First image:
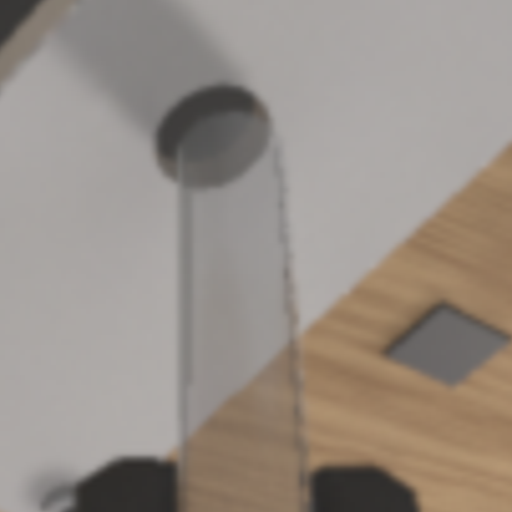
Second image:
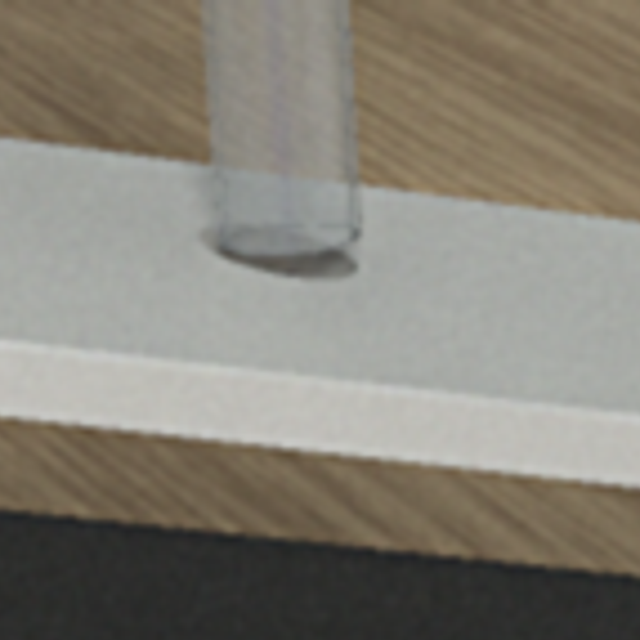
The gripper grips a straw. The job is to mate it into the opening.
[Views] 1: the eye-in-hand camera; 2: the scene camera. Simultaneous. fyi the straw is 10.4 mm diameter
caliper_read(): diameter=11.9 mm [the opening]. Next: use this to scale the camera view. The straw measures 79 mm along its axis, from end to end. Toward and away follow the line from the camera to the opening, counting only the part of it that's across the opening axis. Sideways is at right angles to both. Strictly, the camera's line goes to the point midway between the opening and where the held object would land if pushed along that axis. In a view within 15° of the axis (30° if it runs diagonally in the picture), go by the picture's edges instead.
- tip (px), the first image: [231, 155]
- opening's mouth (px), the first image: [212, 138]
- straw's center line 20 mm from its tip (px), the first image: [237, 300]
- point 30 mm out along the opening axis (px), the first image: [317, 336]
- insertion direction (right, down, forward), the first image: [-0.25, -0.66, 0.71]
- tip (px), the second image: [290, 238]
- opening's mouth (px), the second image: [278, 251]
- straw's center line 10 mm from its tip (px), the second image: [281, 97]
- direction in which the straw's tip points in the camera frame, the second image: [0.08, 0.90, 0.42]
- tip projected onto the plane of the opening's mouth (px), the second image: [286, 260]
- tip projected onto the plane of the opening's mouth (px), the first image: [226, 146]
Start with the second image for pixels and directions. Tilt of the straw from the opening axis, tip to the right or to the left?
right
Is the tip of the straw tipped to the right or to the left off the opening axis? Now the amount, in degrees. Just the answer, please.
right, 16°
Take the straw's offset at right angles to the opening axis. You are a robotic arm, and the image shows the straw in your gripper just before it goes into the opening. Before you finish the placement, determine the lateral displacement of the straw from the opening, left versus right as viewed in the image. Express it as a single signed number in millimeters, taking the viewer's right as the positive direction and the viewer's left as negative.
+0.7 mm
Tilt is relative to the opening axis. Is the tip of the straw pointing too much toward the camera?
Yes
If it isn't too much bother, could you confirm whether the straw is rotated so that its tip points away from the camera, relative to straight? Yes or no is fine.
No
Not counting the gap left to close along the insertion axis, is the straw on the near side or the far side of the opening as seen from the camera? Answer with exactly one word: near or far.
near
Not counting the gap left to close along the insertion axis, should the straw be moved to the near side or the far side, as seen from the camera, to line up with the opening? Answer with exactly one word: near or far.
far
